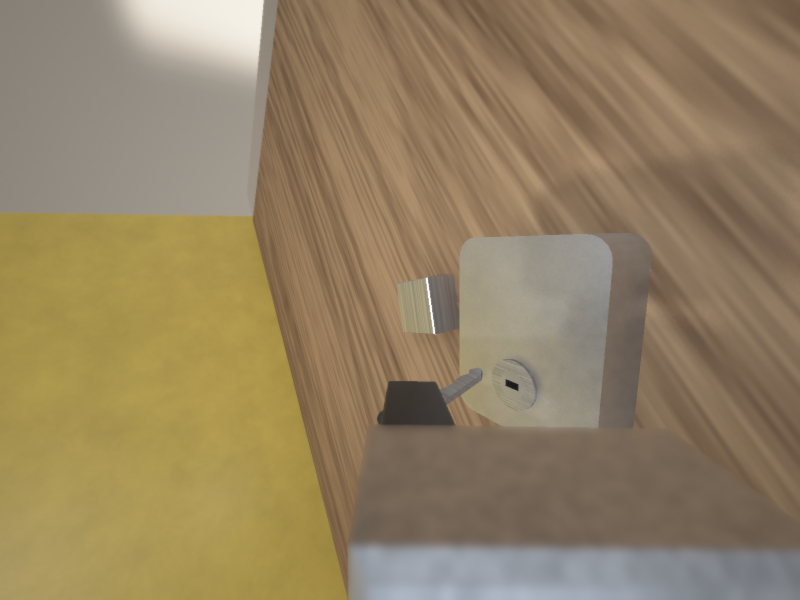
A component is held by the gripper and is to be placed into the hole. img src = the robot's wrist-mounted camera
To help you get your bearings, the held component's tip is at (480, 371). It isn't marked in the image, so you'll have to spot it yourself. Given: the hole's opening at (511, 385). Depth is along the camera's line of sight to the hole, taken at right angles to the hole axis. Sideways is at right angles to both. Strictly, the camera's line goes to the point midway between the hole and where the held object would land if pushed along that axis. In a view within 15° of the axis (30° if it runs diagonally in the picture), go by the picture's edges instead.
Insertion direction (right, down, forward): [0.83, -0.13, 0.54]
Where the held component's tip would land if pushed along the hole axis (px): (509, 360)
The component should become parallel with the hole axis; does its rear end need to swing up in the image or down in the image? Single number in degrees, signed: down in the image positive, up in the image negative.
-11
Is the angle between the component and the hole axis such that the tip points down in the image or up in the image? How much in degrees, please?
Up, 11 degrees
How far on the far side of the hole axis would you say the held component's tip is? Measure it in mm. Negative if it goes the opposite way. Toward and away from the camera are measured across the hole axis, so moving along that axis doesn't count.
-5
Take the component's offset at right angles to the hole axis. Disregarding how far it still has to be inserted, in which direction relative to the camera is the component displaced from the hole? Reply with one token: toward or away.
toward
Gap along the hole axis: 18 mm
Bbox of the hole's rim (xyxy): [505, 378, 518, 391]
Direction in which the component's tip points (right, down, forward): [0.80, -0.36, 0.48]
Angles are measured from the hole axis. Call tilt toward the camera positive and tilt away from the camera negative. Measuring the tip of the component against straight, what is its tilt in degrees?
+8°
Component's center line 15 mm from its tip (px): (452, 390)
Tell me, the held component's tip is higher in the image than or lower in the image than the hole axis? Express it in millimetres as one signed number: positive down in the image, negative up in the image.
-9
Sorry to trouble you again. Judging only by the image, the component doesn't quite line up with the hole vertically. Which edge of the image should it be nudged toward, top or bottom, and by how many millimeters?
Bottom, 9 mm
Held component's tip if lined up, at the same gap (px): (482, 397)
